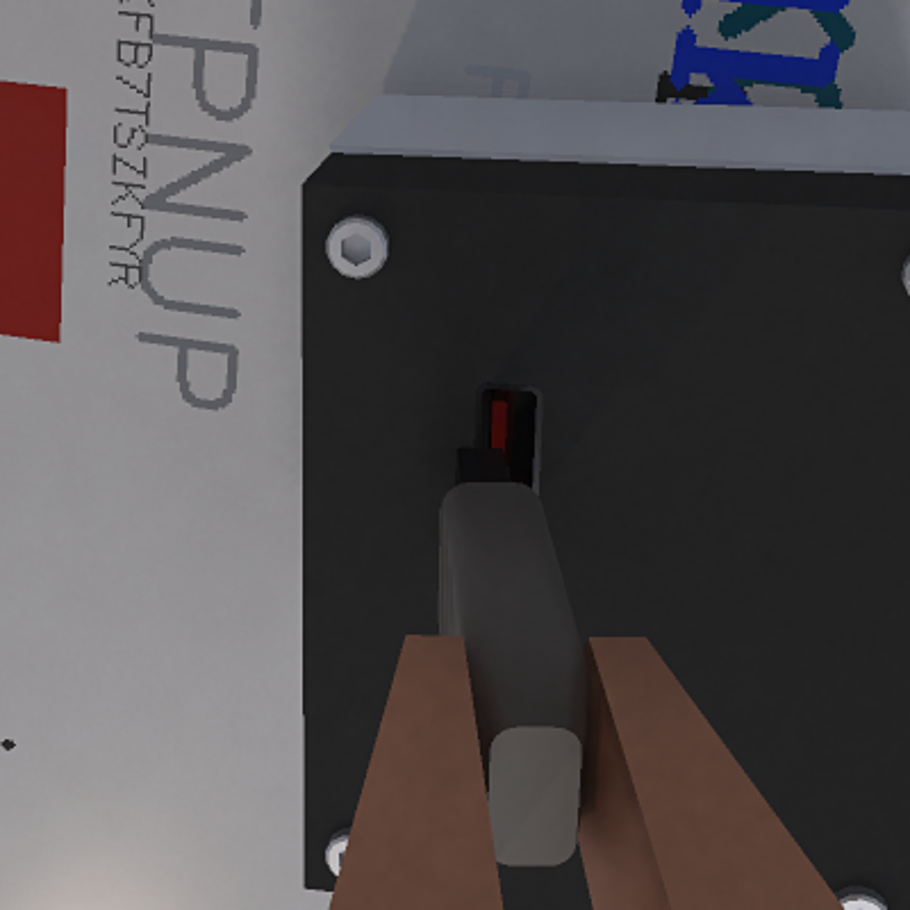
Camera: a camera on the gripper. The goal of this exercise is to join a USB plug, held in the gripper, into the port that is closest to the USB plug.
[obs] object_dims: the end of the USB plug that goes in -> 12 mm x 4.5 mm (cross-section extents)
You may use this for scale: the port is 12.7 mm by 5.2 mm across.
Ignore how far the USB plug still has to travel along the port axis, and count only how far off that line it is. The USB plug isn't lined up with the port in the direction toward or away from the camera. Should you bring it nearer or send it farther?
Nearer
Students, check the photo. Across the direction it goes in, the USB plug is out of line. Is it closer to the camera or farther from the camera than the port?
Farther
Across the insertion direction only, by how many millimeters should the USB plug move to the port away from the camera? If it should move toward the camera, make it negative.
-5 mm
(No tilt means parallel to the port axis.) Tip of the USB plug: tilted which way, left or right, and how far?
9.9° to the left
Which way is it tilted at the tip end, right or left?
left
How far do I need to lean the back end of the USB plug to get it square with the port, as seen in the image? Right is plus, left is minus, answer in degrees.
-9.9°
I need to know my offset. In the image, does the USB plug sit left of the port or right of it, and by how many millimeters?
Left of it, 2 mm
